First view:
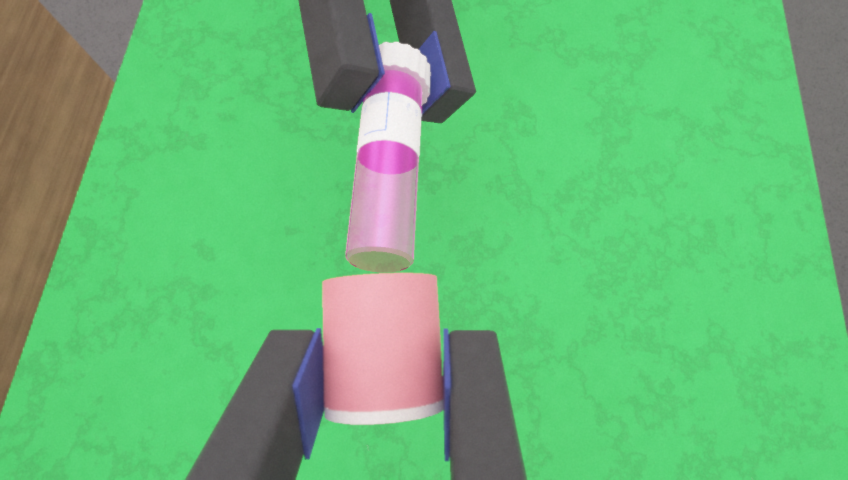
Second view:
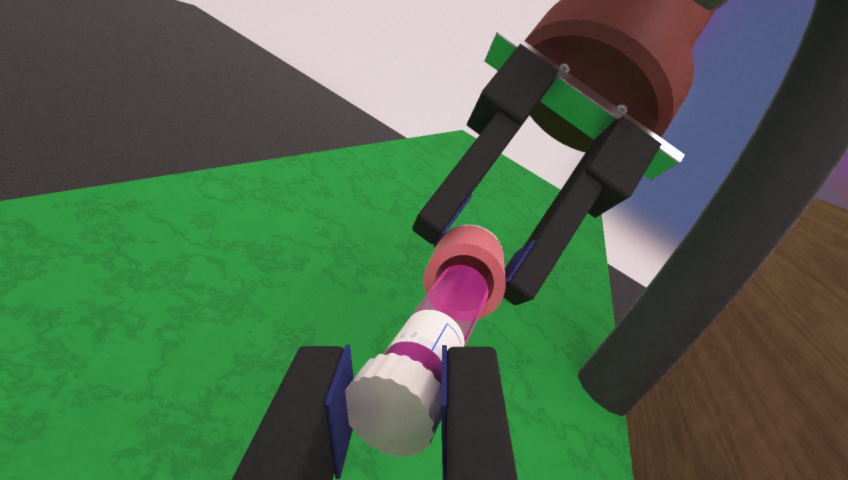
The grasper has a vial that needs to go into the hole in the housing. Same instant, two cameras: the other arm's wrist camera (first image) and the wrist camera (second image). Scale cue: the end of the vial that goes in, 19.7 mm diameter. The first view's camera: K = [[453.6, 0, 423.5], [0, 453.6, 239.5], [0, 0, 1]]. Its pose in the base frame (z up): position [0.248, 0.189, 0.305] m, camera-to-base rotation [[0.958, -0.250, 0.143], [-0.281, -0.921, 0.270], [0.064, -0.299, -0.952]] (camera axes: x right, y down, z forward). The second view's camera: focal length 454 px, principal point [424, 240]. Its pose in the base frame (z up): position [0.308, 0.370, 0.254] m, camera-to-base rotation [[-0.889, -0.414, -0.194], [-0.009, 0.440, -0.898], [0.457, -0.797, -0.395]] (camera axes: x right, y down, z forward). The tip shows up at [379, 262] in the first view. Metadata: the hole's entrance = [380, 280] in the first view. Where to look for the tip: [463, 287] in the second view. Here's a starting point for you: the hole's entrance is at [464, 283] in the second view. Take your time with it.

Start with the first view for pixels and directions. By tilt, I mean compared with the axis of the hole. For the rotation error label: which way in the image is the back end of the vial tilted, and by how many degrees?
Right, 7°

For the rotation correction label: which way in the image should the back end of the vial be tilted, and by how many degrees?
Left, 7°

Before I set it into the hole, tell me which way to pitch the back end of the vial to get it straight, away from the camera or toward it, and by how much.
Toward the camera by 12°

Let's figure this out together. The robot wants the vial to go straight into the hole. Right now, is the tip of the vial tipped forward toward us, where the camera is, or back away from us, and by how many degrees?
Forward toward us, 12 degrees.
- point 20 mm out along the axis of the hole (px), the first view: [377, 212]
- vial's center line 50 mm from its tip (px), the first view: [391, 120]
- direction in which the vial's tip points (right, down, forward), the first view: [-0.04, 0.92, -0.39]
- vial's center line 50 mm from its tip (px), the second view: [417, 365]
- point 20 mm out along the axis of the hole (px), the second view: [460, 302]
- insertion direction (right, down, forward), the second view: [0.15, -0.24, 0.96]
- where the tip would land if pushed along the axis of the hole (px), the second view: [464, 283]
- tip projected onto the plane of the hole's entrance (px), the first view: [380, 280]

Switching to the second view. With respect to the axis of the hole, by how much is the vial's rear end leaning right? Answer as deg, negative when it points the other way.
-10

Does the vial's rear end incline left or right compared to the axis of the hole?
left
